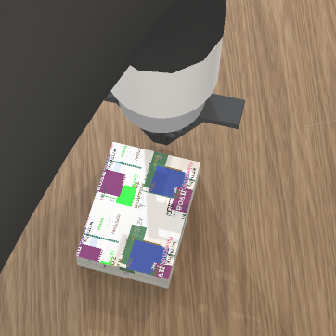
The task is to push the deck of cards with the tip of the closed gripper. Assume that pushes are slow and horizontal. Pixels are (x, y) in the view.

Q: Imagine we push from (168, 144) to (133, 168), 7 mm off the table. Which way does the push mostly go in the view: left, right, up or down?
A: left

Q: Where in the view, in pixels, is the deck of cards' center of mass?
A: (139, 213)

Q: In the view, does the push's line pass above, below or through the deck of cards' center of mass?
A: Above it

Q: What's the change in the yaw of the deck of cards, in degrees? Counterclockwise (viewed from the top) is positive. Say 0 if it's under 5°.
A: 10
